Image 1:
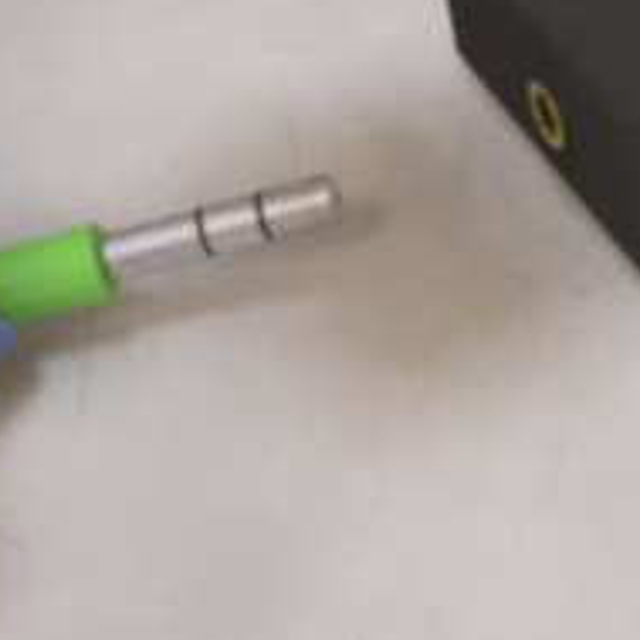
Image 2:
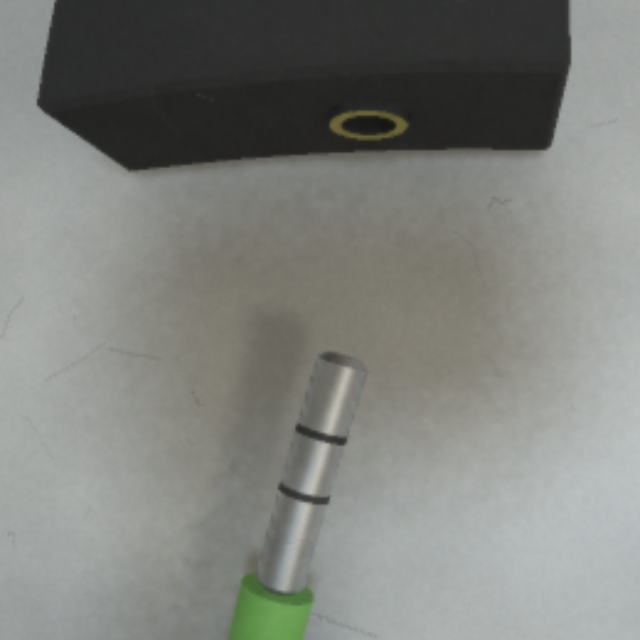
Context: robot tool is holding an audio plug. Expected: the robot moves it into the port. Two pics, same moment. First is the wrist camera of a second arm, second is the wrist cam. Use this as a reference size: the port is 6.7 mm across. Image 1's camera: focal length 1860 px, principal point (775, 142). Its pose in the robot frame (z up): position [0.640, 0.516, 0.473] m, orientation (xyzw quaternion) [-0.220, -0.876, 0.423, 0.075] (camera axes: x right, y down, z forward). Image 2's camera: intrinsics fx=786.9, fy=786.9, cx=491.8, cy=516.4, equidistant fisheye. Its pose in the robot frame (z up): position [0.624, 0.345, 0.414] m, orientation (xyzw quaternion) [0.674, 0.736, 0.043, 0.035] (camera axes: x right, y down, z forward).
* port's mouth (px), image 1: (546, 115)
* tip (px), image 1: (339, 195)
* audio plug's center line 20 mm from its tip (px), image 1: (183, 237)
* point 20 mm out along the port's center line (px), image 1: (404, 172)
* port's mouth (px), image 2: (368, 125)
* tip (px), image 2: (345, 356)
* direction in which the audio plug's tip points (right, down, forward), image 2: [0.32, -0.93, -0.20]
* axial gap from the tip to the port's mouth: 28.3 mm
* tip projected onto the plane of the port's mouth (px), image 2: (351, 130)
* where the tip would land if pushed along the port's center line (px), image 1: (540, 114)

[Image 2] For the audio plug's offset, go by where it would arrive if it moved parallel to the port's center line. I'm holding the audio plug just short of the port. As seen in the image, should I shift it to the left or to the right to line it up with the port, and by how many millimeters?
To the right, 2.0 mm

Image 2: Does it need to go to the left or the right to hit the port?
right

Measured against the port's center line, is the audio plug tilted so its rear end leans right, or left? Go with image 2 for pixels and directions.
left

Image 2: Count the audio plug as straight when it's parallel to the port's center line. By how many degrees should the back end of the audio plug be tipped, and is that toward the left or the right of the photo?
17°, toward the right.

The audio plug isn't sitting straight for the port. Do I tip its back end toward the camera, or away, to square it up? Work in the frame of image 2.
Toward

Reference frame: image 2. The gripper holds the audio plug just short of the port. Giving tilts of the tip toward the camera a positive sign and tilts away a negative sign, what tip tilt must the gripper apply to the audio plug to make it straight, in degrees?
-9°

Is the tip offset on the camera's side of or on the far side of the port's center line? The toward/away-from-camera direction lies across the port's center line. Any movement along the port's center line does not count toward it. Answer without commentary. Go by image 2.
far side

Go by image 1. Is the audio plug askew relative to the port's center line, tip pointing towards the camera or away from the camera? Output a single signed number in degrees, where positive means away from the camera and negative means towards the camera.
-18
